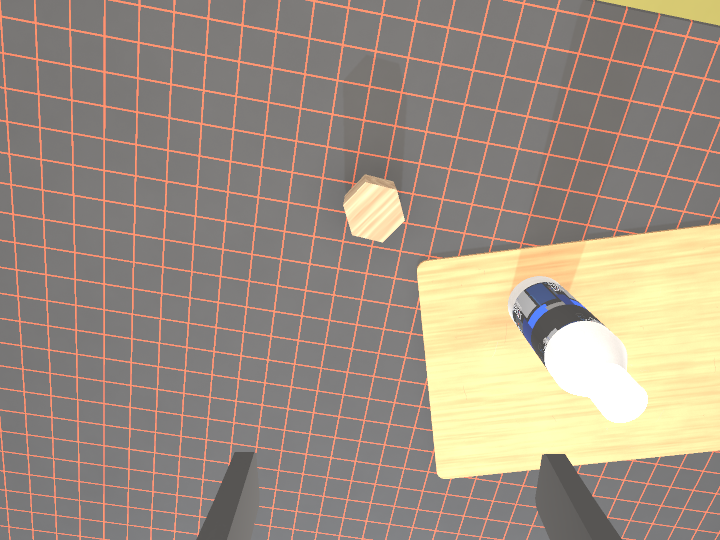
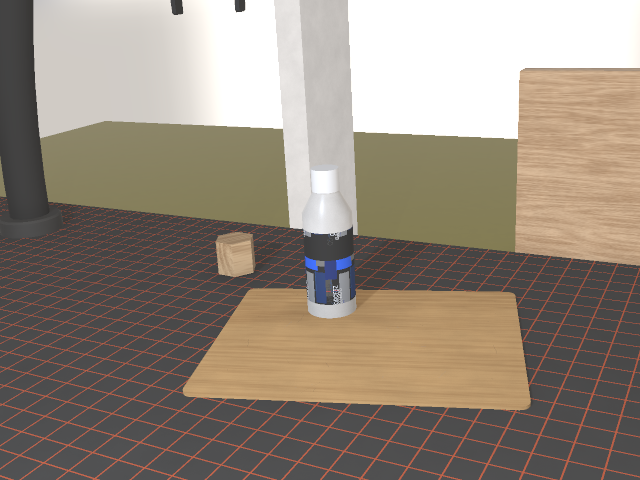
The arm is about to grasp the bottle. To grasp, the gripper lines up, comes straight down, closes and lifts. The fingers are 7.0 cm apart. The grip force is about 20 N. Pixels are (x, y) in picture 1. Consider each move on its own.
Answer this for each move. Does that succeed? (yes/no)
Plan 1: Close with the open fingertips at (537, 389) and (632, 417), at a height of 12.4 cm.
no
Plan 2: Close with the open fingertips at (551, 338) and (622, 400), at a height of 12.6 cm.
yes
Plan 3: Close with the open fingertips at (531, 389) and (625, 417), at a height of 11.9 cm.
no
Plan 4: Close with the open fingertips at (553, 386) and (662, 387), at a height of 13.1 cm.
yes
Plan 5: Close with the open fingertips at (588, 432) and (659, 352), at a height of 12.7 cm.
no
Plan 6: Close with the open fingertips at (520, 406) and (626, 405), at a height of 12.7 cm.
no
